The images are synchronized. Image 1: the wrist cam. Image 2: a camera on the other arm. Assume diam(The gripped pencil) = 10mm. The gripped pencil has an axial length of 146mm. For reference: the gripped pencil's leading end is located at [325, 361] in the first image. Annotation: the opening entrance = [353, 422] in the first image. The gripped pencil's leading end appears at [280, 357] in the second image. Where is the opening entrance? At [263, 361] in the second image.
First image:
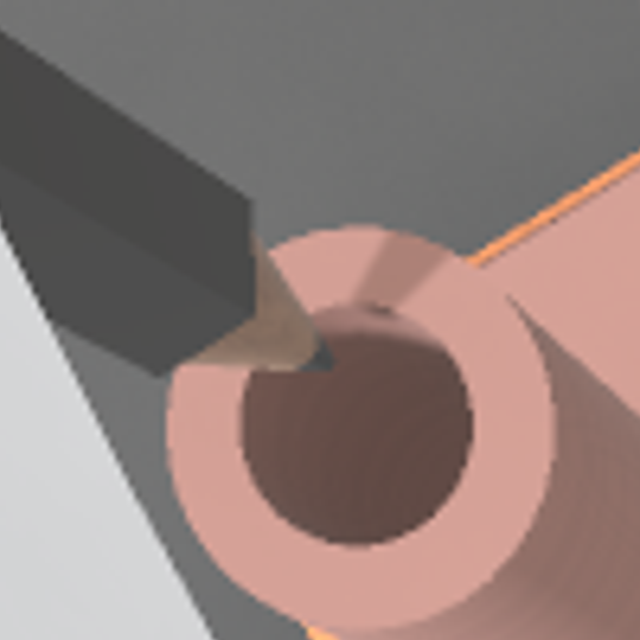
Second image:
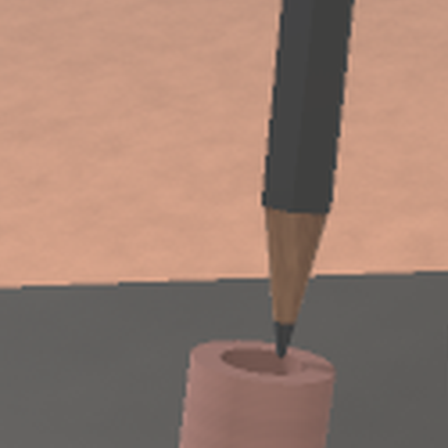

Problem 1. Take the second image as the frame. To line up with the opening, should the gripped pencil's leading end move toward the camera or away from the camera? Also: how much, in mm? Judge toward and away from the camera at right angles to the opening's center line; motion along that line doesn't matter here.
Toward, 2.4 mm
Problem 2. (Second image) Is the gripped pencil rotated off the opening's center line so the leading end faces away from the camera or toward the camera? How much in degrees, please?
Toward, 2 deg
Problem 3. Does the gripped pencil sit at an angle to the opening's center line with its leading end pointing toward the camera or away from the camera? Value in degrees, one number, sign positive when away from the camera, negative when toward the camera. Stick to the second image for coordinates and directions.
-2
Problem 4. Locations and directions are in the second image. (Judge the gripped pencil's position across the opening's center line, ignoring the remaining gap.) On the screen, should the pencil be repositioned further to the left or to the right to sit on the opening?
It should be repositioned further to the left.
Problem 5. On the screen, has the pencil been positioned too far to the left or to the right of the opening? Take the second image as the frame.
It has been positioned too far to the right.
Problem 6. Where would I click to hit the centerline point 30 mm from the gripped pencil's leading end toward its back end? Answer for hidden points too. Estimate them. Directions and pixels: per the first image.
[64, 206]
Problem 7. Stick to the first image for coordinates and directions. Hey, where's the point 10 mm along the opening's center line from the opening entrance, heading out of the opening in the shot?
[286, 377]
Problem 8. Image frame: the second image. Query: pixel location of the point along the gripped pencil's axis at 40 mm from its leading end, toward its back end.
[312, 53]
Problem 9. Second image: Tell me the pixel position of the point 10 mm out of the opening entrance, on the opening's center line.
[273, 287]
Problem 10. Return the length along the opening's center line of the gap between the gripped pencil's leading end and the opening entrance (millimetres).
0.2 mm
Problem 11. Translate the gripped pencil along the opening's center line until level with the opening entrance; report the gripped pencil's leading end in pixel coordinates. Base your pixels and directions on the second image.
[280, 358]
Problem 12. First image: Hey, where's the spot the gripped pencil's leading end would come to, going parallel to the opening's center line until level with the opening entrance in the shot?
[326, 362]
